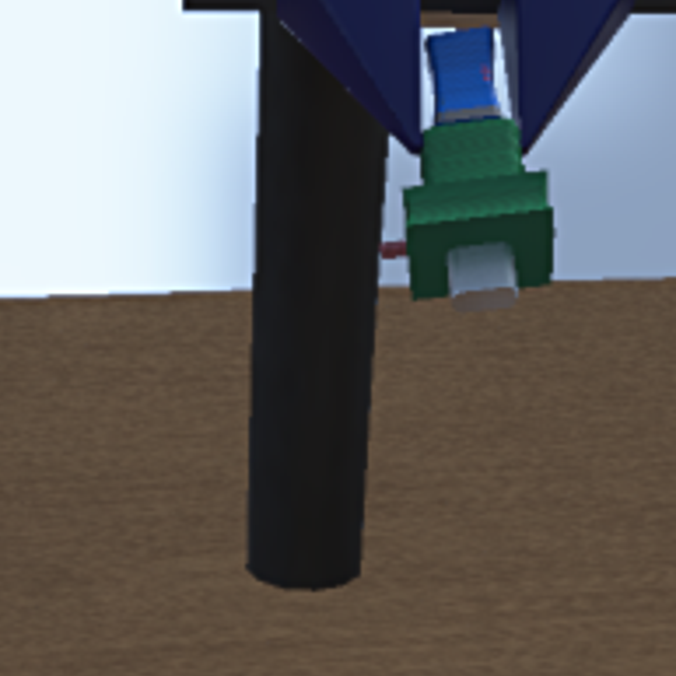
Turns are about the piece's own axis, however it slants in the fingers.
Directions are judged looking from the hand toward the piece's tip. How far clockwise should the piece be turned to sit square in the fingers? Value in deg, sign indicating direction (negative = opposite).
-10
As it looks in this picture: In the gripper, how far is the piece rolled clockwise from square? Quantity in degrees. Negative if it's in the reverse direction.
-10
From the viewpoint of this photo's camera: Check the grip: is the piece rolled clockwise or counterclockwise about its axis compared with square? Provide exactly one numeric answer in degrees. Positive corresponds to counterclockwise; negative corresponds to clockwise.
+10
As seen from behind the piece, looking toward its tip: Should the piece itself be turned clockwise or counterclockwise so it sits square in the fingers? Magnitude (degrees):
Counterclockwise, 10°
